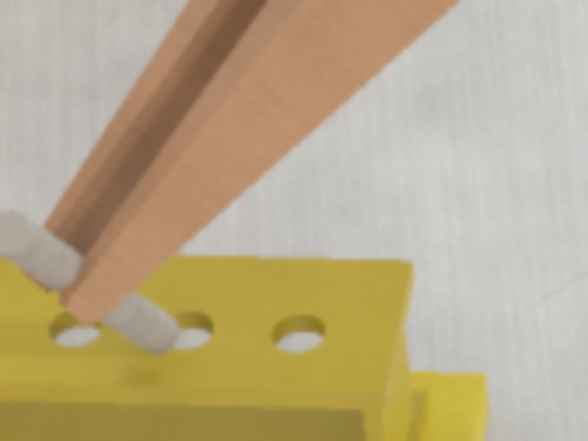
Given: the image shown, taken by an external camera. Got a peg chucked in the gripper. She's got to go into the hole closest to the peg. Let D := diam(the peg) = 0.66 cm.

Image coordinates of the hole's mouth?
(187, 330)
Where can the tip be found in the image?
(160, 334)
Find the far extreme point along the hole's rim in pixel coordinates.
(183, 312)
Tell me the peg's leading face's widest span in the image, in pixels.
42 px
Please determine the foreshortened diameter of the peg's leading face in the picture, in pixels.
38 px
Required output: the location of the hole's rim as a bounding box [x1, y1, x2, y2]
[160, 311, 214, 348]
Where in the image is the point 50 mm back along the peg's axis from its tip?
(46, 257)
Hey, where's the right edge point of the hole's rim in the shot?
(213, 325)
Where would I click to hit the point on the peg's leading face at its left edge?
(140, 339)
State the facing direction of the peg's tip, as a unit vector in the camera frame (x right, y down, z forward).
[0.13, 0.32, 0.94]
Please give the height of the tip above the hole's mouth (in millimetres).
3.0 mm
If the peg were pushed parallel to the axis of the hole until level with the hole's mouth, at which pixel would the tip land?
(162, 347)
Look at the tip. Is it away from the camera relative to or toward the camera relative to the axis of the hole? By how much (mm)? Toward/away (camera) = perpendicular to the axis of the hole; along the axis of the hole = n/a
toward, 2.9 mm
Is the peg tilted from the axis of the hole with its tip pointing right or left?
right
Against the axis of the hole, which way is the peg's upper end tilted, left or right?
left
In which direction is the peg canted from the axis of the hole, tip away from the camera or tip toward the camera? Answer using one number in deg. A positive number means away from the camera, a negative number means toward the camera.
28
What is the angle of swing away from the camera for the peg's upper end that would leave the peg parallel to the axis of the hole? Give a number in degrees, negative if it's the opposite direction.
28
